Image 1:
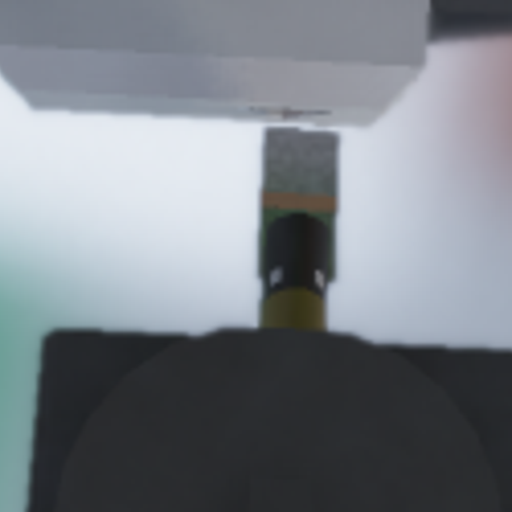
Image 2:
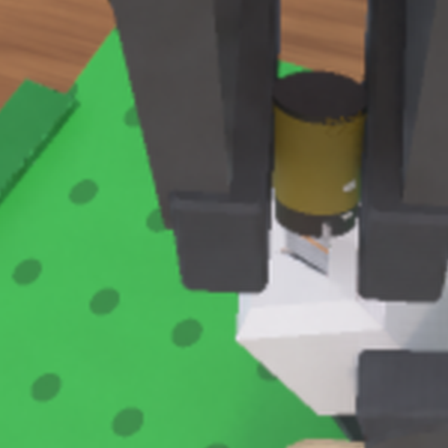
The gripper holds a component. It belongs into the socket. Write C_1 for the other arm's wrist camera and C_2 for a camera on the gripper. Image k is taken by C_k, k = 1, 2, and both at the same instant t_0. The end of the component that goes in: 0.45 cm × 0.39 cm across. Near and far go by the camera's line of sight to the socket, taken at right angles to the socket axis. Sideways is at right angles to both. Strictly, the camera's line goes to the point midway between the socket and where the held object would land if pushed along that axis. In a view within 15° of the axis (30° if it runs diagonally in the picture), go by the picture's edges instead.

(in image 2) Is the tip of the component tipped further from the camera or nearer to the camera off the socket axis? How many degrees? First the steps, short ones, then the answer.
Tip at (314,249)
20 mm back along its center line: (319,140)
If it were straight, that would be at (224,144)
The difference has a component of 48.3 px nearer to the camera
At about 10.8 px/mm, that's 48.3 / 10.8 = 4.5 mm
Its rear end leans asin(4.5 / 20) = 13° that way, so its tip points further from the camera
Answer: 13° further

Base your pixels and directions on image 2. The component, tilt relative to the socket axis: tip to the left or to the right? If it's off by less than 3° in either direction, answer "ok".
left

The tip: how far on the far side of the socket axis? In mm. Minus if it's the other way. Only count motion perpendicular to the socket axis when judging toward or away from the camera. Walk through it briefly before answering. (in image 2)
Image 2: tip at (314,249), socket at (312,248)
Image 1: tip at (299,138), socket at (285,112)
Let g be the gap along the axis, d the offset away from image 2's camera, and s the offset to the right in image 2
s ≈ 0.1 mm
In image 2 it looks -0.2 mm out along the axis: 0.53 g + 0.85 d = -0.2
In image 1 it looks 1.4 mm out along the axis: 0.99 g + 0.08 d - 0.1 s = 1.4
Solving: g = 1.5 mm, d = -1.2 mm
Answer: -1.2
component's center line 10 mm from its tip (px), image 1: (293,298)
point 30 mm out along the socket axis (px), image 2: (168,80)
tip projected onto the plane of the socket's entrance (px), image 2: (320,256)
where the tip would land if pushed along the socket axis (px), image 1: (301,111)
